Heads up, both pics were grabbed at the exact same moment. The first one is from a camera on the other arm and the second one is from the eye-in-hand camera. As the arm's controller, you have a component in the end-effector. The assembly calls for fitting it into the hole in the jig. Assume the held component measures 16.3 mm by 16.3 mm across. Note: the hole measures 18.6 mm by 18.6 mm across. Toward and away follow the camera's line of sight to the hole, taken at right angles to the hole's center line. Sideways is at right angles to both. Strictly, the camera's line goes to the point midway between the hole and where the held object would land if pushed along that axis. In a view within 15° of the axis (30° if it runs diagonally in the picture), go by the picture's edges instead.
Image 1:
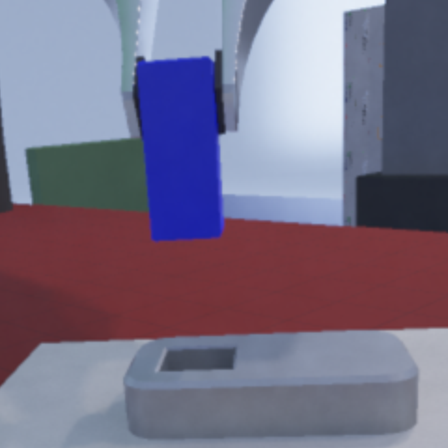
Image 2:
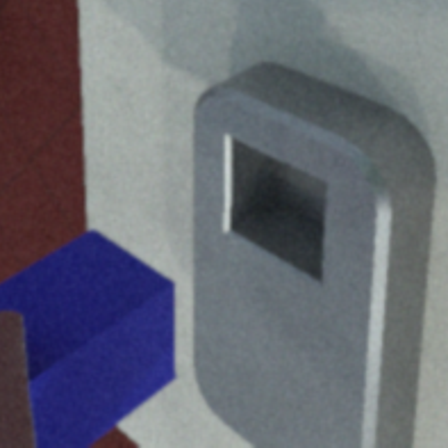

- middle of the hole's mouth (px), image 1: [198, 357]
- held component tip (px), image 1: [189, 234]
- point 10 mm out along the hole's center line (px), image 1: [195, 320]
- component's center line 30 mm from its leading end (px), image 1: [180, 104]
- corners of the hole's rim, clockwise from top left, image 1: [166, 347], [235, 345], [232, 368], [157, 370]
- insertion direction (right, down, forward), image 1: [0.07, 0.94, 0.32]
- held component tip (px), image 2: [136, 299]
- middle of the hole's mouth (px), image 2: [272, 209]
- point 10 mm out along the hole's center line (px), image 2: [233, 235]
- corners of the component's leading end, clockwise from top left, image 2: [99, 232], [174, 281], [175, 370], [102, 315]
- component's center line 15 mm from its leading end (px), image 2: [59, 351]
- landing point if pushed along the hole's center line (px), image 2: [270, 208]
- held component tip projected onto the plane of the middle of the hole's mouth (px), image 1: [197, 357]
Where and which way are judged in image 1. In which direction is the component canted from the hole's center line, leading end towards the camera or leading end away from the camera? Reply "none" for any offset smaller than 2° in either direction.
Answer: none
